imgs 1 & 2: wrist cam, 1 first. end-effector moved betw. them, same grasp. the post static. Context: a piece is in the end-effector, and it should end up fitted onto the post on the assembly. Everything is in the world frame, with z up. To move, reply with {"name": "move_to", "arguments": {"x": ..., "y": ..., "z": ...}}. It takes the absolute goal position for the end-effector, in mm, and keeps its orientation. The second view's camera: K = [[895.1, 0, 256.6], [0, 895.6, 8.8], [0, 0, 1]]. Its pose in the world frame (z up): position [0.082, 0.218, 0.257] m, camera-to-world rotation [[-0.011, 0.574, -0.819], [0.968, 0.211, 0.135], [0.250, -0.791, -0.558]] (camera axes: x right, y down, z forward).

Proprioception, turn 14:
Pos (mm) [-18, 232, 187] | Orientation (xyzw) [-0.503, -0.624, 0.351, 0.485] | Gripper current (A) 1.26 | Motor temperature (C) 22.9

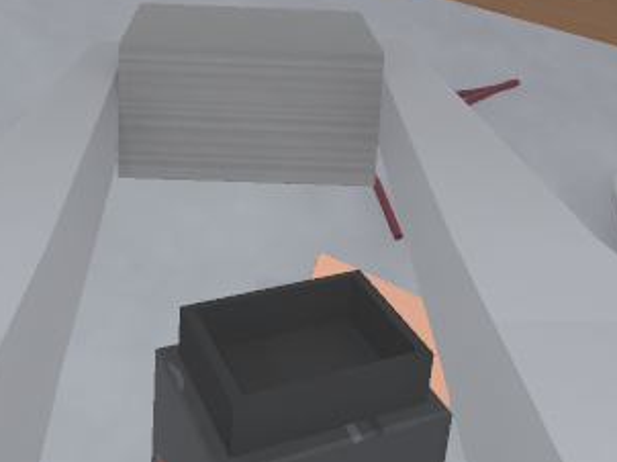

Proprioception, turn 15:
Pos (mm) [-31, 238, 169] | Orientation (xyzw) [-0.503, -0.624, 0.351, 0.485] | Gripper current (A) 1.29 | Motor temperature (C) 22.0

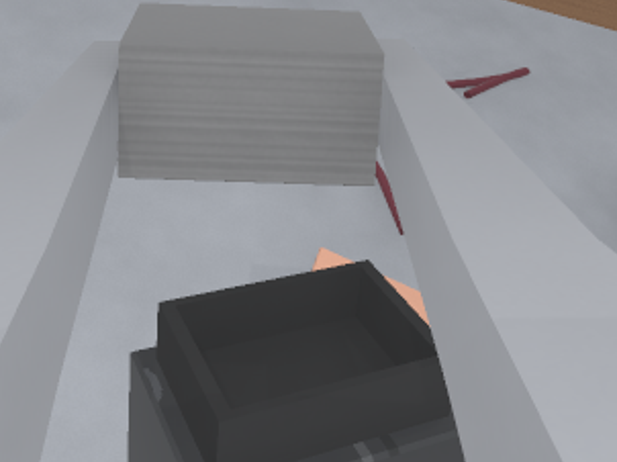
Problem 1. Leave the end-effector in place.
{"name": "move_to", "arguments": {"x": -31, "y": 238, "z": 169}}
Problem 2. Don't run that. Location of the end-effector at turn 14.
[-18, 232, 187]
